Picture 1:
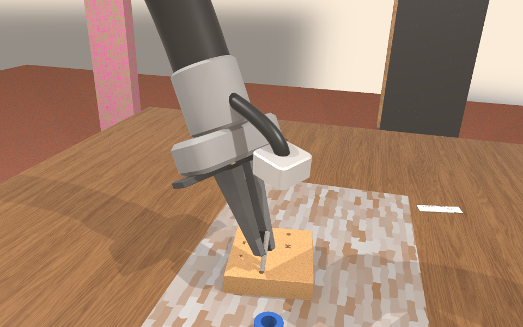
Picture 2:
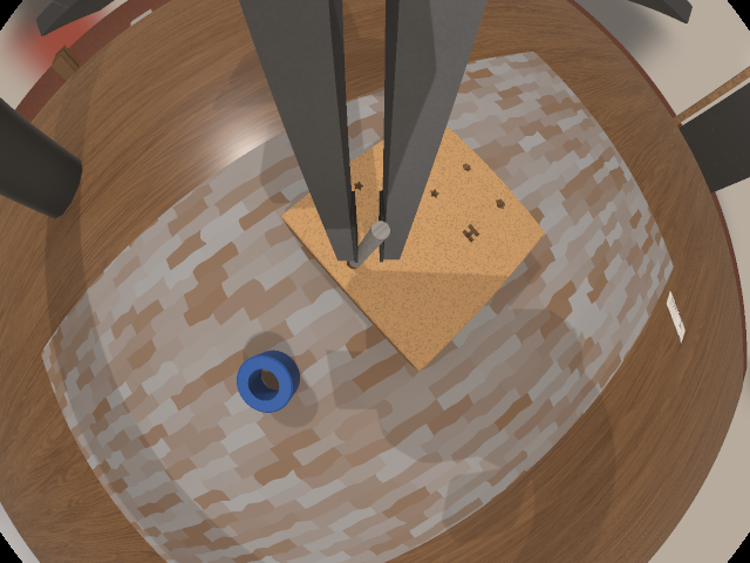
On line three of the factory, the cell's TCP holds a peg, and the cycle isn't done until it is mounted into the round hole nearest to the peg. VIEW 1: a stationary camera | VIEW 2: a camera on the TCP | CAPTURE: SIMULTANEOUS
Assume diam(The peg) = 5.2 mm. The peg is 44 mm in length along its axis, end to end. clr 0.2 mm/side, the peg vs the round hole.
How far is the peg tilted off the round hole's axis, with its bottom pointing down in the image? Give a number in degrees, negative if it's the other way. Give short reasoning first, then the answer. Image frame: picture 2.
Bottom at (355, 261)
30 mm back along its center line: (370, 242)
If it were straight, that would be at (358, 242)
The difference has a component of 0.3 px up in the image
At about 3.09 px/mm, that's 0.3 / 3.09 = 0.1 mm
Its tail end leans asin(0.1 / 30) = 0° that way
Answer: 0
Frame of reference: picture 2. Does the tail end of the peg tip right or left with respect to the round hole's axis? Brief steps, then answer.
Bottom at (355, 261)
30 mm back along its center line: (370, 242)
If it were straight, that would be at (358, 242)
The difference has a component of 12.5 px right
At about 3.21 px/mm, that's 12.5 / 3.21 = 3.9 mm
Its tail end leans asin(3.9 / 30) = 7° that way, so its bottom points left
Answer: right
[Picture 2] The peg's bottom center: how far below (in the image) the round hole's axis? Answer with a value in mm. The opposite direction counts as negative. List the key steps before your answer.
Bottom at (355, 261), round hole at (353, 262)
Gap along the axis ≈ 2.7 mm
Pushed straight in, it lands at (355, 262)
Its miss has a component of 0.1 px up in the image
Scale that way ≈ 2.31 px/mm
Offset = 0.1 / 2.31 = 0.0 mm
Answer: 0.0
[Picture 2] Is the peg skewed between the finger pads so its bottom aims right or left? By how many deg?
12° left
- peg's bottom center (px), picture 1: (262, 269)
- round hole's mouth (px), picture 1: (261, 272)
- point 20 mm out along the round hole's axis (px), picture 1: (262, 256)
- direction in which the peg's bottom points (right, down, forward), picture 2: [-0.22, 0.12, 0.97]
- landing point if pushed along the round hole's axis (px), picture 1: (262, 271)
